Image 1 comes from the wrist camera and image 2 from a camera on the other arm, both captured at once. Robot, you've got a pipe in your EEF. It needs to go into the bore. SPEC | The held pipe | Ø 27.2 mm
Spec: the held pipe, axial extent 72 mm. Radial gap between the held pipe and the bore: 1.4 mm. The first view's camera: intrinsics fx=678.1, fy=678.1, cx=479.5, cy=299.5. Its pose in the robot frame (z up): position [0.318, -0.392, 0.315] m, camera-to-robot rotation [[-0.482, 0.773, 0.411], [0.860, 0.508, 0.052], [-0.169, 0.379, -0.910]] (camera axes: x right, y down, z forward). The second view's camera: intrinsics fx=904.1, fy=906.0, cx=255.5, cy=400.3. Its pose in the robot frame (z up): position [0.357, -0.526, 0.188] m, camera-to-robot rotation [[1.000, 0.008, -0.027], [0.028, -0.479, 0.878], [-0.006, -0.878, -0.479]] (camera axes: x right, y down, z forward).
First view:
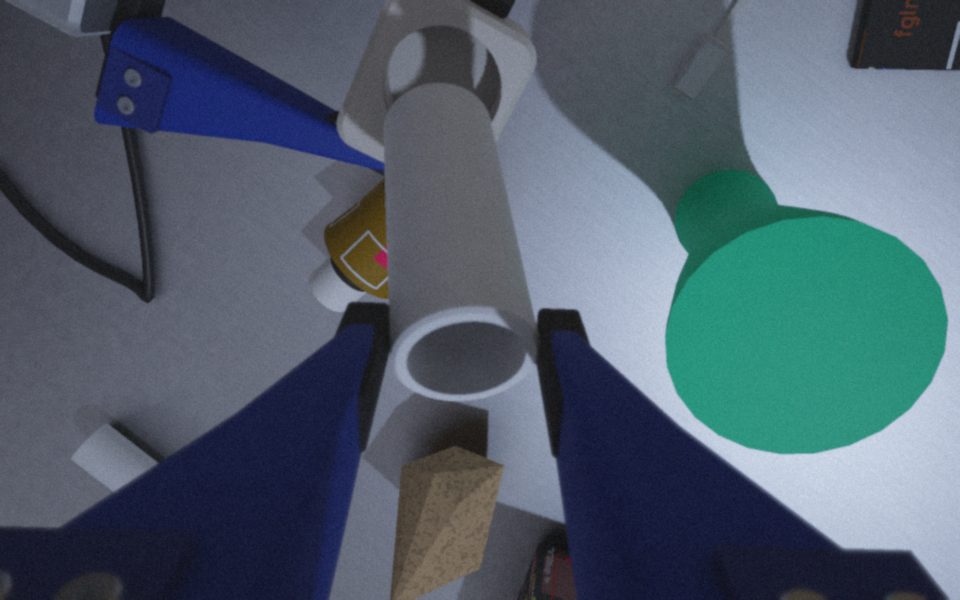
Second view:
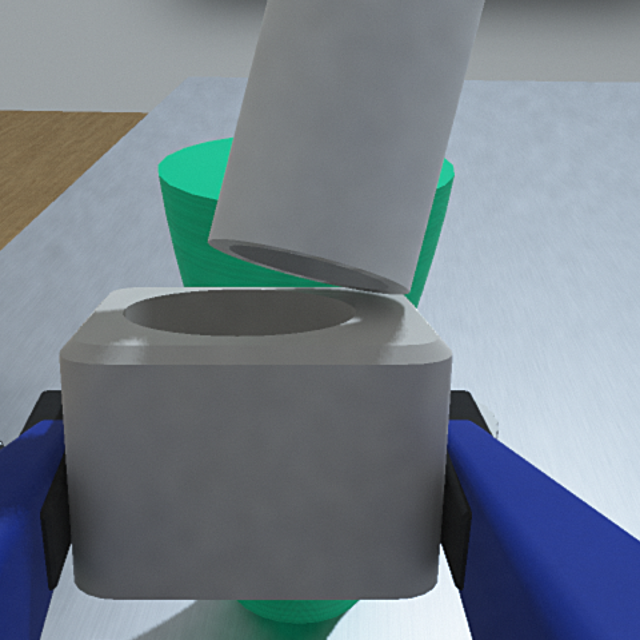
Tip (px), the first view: (437, 132)
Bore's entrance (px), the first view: (442, 89)
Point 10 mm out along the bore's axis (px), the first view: (440, 97)
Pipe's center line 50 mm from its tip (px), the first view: (455, 273)
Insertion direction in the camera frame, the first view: [0.00, -0.47, 0.88]
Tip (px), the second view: (308, 268)
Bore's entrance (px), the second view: (239, 309)
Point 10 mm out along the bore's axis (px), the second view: (239, 231)
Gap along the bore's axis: 5 mm
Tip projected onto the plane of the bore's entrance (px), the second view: (307, 304)
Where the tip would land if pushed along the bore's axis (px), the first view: (438, 127)

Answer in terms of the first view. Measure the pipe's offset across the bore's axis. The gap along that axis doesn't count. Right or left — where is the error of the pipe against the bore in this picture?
Left

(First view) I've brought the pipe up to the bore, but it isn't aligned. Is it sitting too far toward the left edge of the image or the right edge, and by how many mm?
The left edge, 1 mm

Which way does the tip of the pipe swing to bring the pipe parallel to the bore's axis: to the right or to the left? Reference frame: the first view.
Right

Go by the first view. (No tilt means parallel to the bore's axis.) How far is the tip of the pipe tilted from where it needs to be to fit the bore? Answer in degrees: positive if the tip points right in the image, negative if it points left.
-6°

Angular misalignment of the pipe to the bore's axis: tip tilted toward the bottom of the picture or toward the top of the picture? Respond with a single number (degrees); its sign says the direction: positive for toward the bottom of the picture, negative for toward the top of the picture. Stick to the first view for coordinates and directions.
-19

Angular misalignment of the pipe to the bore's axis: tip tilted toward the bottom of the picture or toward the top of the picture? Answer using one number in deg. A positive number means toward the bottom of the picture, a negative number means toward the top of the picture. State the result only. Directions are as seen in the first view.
-19

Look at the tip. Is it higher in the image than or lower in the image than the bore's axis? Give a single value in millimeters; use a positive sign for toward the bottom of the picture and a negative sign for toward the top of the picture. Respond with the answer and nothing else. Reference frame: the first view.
9

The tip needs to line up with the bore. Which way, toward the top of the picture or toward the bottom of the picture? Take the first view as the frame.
Up

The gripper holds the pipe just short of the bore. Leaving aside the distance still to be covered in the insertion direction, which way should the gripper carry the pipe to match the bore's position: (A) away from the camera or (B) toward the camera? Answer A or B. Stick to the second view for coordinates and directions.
B

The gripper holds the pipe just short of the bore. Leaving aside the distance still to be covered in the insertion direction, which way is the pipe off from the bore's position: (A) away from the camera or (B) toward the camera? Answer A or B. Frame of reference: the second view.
A
